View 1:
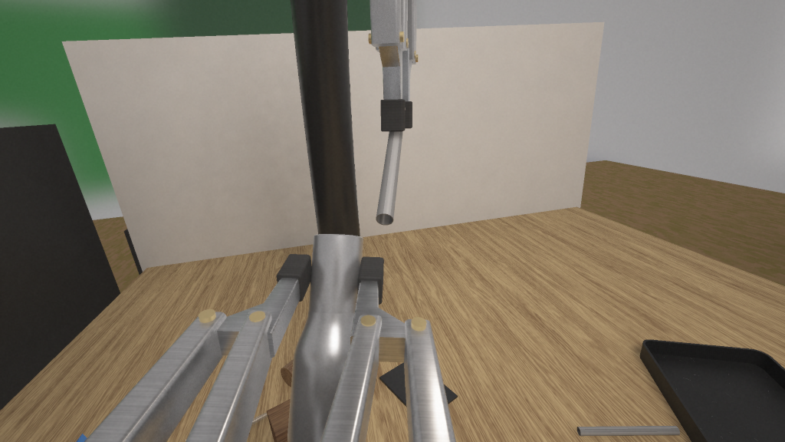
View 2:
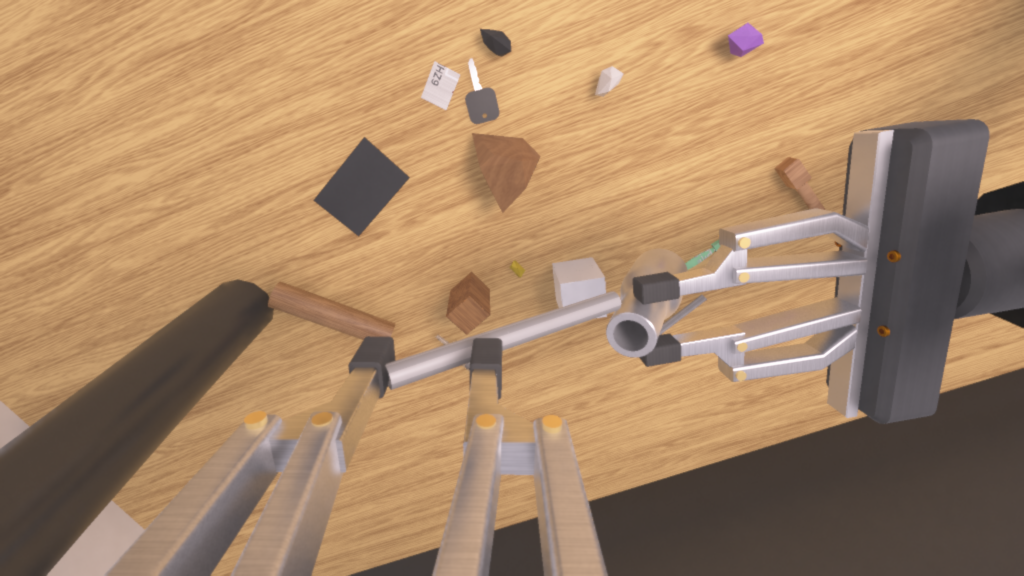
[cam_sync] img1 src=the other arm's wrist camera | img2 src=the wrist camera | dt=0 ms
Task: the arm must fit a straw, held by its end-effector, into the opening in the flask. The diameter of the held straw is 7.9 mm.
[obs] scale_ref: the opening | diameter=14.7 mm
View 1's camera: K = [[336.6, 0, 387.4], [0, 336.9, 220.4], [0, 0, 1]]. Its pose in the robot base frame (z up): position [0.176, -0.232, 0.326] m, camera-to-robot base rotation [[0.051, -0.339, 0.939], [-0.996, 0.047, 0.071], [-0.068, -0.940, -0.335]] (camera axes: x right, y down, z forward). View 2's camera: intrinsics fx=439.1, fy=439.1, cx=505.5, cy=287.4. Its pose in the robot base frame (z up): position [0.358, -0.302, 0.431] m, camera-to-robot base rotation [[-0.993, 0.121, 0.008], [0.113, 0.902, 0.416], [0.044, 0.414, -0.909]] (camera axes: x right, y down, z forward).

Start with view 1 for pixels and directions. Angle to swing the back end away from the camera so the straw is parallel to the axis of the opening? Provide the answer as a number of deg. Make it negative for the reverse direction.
-32
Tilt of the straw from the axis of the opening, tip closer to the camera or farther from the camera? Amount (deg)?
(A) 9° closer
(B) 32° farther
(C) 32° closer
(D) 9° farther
C
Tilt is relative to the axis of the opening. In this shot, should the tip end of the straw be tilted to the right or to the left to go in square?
It should be tilted to the right.
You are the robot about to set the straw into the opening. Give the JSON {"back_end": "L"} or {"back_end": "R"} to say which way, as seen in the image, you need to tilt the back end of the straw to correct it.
{"back_end": "L"}
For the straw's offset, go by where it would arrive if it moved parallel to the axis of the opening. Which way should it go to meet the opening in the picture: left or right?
Left
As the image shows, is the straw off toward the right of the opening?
Yes
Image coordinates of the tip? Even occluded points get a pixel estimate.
(384, 219)
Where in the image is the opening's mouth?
(338, 236)
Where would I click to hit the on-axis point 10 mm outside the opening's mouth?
(340, 213)
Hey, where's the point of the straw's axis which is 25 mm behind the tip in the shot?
(389, 181)
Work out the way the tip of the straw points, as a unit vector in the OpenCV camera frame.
[-0.09, 0.76, -0.65]
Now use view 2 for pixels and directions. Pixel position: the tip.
(613, 300)
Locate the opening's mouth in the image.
(630, 335)
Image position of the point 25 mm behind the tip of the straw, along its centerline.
(564, 317)
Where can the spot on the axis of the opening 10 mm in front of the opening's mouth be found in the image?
(625, 346)
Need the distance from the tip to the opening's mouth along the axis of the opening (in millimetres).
8.7
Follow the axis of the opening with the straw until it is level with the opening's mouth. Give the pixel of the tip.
(619, 292)
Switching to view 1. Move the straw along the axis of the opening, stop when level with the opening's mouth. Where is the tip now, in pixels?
(383, 239)
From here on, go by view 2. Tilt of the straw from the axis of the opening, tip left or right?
Right
